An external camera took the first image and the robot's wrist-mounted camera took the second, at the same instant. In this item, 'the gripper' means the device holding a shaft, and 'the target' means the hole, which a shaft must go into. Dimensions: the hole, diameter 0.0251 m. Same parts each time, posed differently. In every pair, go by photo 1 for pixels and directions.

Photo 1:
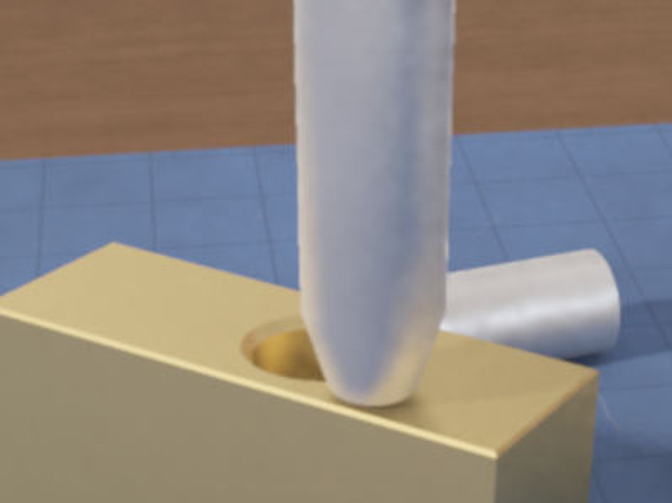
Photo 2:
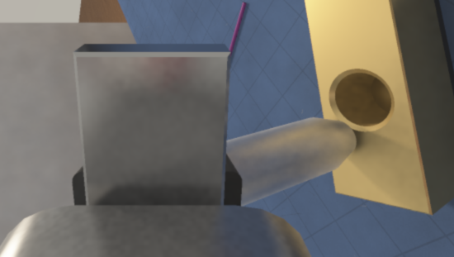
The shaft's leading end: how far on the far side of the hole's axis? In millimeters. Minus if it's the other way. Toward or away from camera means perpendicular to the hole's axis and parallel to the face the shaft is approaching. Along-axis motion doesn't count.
-17.9
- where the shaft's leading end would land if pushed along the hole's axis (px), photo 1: x=372, y=391
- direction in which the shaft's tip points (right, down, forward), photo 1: [-0.02, 0.83, 0.56]

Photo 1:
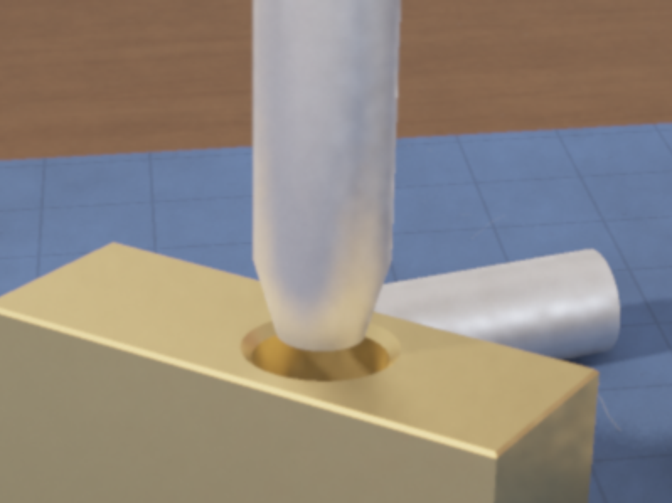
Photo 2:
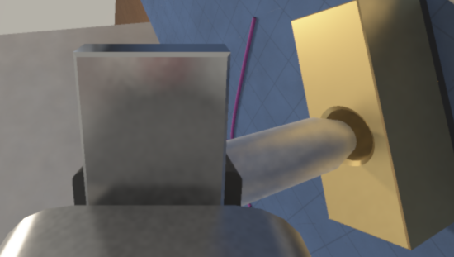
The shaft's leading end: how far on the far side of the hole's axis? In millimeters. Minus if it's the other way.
0.0
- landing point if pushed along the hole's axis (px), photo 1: x=320, y=347
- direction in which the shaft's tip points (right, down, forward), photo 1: [-0.04, 0.90, 0.44]

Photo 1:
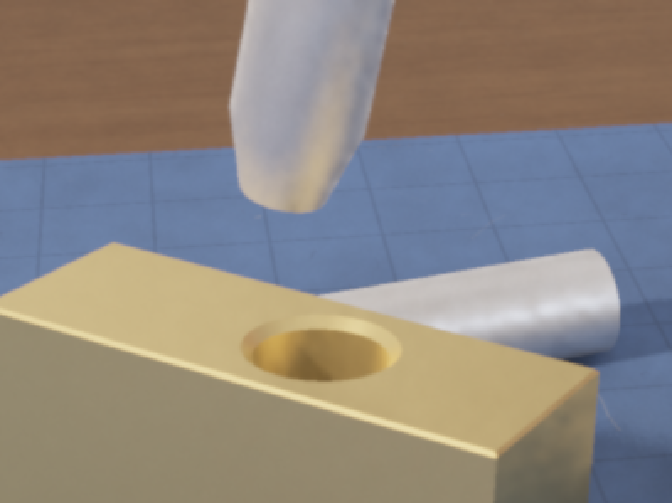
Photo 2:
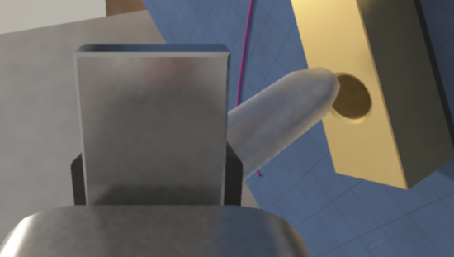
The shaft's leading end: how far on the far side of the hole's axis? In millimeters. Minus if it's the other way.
15.5
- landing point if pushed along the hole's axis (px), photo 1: x=282, y=312
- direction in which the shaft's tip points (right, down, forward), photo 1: [-0.22, 0.83, 0.51]

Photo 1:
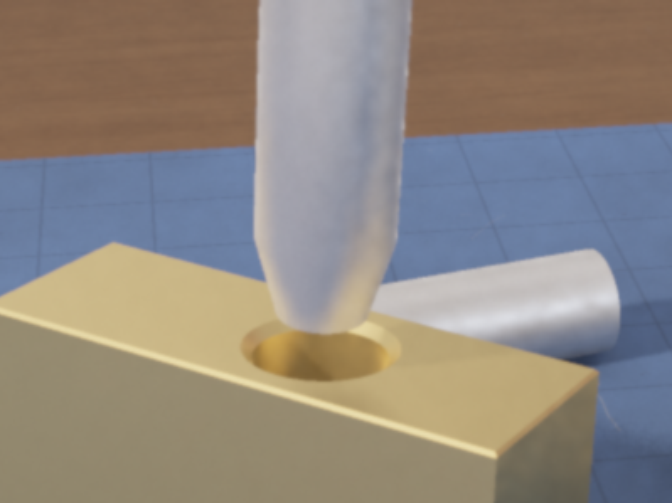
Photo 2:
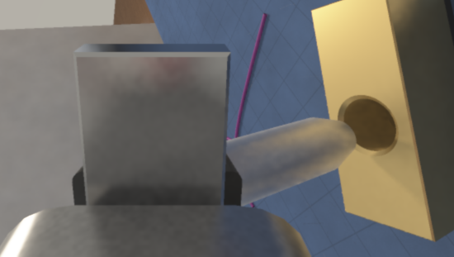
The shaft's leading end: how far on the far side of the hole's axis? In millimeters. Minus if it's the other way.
-8.0
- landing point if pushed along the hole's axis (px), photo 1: x=321, y=365
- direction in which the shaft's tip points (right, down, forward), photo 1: [-0.07, 0.88, 0.47]

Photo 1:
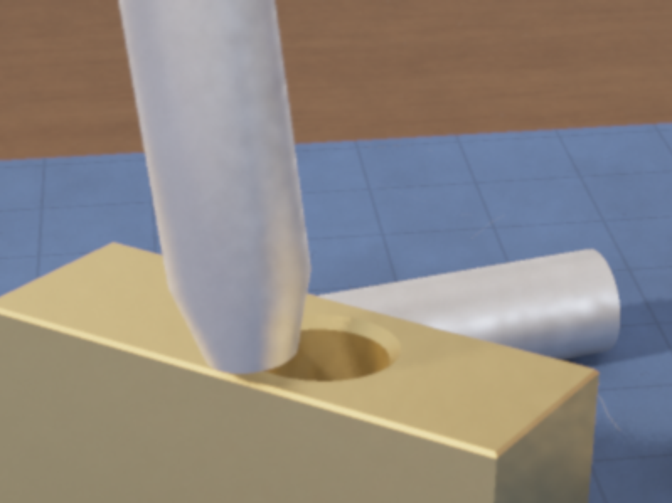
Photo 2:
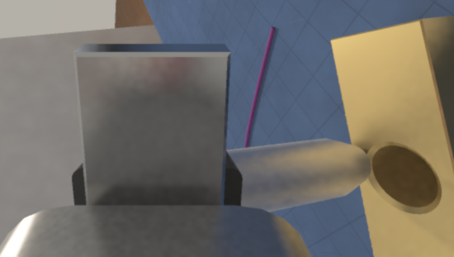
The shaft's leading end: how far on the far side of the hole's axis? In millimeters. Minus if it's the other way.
-11.5
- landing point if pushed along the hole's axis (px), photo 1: x=251, y=373
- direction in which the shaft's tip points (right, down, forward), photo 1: [0.10, 0.89, 0.44]
